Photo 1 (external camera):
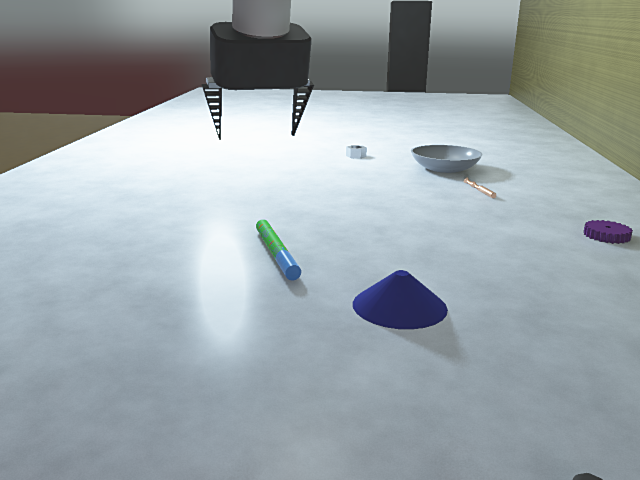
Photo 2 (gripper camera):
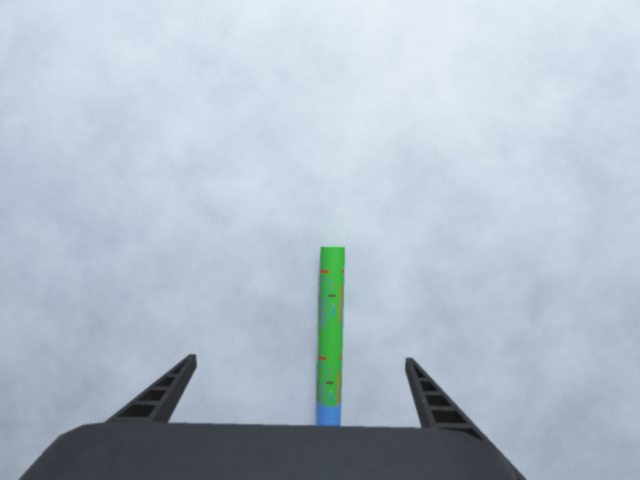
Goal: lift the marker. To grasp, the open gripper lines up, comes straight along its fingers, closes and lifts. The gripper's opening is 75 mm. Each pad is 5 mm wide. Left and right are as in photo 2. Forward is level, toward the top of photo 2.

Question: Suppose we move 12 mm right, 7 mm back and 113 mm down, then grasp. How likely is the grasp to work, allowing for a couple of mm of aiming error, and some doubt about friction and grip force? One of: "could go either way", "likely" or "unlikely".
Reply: likely

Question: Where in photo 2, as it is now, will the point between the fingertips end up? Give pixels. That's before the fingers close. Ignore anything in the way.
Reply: [330, 317]

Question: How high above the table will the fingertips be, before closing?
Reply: 7 mm

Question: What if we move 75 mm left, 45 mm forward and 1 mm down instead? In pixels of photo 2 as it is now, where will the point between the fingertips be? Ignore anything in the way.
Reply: [94, 235]

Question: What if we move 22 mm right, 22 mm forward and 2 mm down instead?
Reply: [362, 300]

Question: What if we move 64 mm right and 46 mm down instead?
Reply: [442, 331]

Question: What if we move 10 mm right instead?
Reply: [326, 362]

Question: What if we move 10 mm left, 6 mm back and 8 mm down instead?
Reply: [275, 371]

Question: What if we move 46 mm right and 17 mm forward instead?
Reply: [428, 314]
